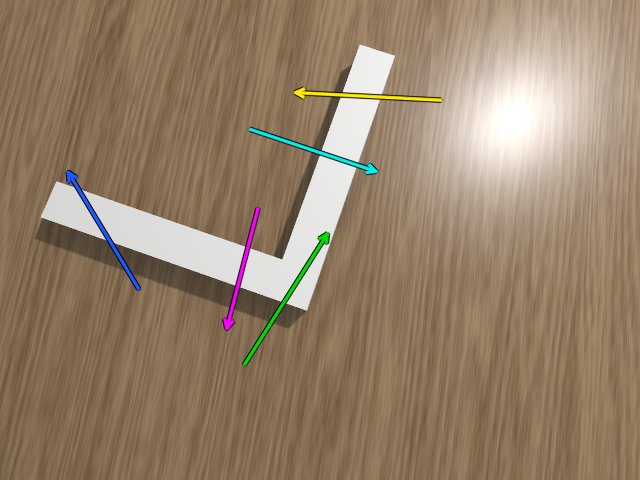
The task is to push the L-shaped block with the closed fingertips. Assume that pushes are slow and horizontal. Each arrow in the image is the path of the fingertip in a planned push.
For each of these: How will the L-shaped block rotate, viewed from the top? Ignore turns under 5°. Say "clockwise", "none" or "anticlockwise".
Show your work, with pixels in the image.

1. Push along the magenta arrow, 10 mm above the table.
Center of mass: (257, 205)
Path: (257, 208) to (226, 328)
Looking along the push, its line passes 1 mm left of the center of mass.
That leaves almost no lever to turn it.
Answer: none
